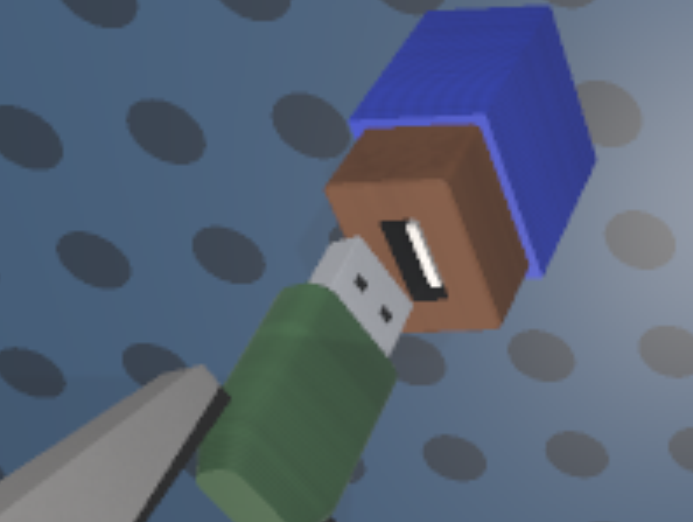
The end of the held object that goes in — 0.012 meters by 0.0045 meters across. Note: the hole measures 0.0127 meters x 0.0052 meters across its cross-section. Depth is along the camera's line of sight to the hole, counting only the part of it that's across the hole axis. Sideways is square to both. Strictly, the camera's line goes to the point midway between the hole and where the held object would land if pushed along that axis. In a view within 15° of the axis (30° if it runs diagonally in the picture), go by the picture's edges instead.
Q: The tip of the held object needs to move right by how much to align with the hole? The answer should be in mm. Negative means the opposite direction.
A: +3.4

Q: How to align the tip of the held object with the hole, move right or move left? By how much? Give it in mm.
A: 3.4 mm right

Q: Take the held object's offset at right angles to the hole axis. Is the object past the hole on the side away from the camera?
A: Yes

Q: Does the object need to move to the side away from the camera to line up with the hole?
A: No

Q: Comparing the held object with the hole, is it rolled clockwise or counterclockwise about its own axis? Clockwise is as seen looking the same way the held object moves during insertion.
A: counterclockwise

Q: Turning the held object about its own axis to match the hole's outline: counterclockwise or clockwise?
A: clockwise

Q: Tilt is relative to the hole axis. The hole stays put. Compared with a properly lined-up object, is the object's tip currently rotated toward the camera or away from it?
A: The tip is rotated 3° toward the camera.

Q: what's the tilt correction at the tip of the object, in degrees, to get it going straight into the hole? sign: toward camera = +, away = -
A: -3°

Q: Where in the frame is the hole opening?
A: (414, 261)

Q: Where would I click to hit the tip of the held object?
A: (373, 274)

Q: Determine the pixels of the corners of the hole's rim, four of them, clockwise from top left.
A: (378, 220), (417, 219), (450, 299), (412, 301)

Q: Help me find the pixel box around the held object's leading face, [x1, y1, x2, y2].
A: [329, 234, 415, 312]

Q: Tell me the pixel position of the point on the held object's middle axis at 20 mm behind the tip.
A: (317, 379)

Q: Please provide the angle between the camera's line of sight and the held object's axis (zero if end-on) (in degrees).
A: 45

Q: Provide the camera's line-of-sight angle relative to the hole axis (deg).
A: 41

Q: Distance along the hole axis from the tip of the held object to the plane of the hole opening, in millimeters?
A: 2.8 mm

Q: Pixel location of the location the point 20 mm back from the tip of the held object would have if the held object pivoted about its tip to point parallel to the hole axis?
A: (314, 371)

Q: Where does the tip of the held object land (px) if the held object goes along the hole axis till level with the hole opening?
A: (380, 261)
